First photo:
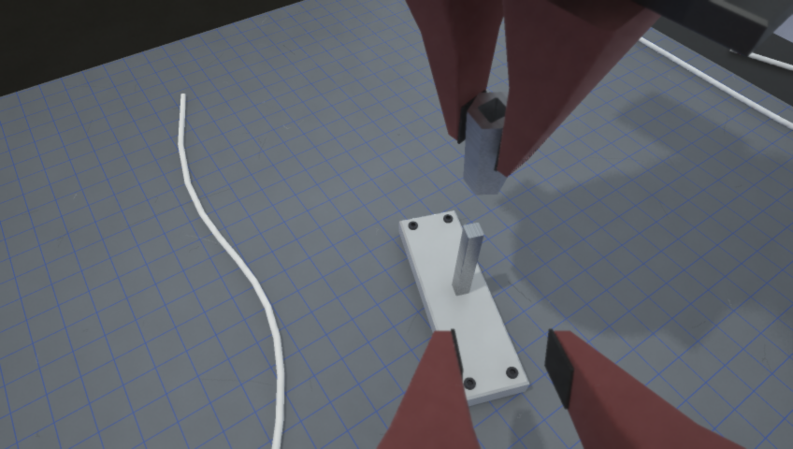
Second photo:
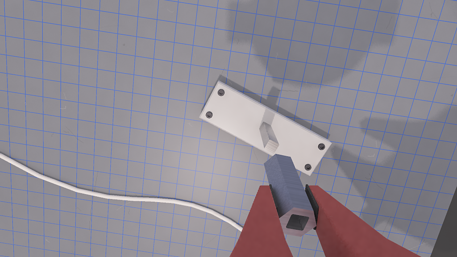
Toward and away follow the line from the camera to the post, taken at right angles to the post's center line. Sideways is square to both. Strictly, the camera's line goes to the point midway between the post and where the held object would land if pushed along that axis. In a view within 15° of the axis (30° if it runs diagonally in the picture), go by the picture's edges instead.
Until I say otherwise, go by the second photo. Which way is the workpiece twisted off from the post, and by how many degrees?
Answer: Counterclockwise, 14.0°
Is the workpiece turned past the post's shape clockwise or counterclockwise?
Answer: counterclockwise
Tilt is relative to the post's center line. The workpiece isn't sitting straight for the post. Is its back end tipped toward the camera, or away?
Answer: Away
